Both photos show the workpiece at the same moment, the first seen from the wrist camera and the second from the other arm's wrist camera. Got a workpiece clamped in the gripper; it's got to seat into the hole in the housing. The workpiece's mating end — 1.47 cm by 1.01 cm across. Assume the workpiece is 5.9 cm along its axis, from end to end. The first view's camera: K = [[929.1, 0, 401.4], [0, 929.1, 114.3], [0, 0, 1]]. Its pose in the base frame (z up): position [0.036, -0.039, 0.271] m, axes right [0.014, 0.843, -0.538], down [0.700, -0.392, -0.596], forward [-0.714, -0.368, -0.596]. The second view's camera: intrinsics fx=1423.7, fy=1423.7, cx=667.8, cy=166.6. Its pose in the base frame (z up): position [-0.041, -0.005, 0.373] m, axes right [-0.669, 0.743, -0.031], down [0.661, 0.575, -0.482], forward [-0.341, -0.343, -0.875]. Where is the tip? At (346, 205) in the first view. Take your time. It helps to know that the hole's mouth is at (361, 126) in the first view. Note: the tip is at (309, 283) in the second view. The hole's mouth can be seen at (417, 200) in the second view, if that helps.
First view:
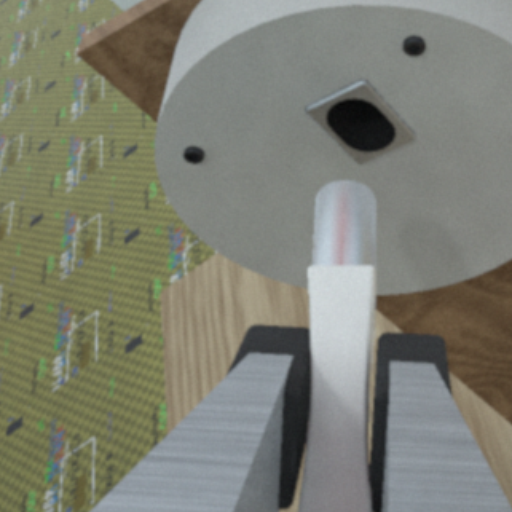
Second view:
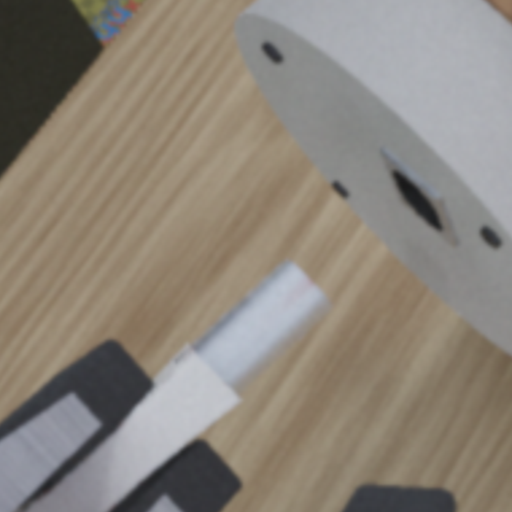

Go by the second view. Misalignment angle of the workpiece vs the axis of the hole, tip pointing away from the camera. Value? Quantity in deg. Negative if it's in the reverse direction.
-3

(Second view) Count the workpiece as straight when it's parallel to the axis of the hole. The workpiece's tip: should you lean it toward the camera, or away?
away

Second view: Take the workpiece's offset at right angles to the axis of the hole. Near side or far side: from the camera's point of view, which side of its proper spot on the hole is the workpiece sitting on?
Near side

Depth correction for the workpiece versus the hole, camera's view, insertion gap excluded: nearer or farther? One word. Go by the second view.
farther

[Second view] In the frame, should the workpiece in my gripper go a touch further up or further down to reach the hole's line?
down

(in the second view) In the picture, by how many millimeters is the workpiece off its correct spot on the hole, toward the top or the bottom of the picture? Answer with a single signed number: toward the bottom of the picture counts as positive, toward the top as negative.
-2.0 mm

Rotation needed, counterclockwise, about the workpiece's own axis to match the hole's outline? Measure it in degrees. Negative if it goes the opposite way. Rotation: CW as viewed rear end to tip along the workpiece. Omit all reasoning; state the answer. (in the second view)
33
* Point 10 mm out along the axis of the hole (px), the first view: (360, 164)
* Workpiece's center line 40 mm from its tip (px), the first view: (340, 429)
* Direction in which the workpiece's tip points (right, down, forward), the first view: [-0.02, -0.73, 0.68]
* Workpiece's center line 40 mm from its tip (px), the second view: (103, 471)
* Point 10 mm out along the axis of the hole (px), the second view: (372, 242)
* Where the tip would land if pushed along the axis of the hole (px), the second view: (411, 189)
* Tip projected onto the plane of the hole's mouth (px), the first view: (349, 116)

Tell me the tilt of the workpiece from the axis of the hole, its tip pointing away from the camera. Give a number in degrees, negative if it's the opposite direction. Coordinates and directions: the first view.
-3

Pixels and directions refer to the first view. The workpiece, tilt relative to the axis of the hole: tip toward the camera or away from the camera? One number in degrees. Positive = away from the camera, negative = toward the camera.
-3

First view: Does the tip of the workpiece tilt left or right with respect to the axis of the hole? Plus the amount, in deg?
0°
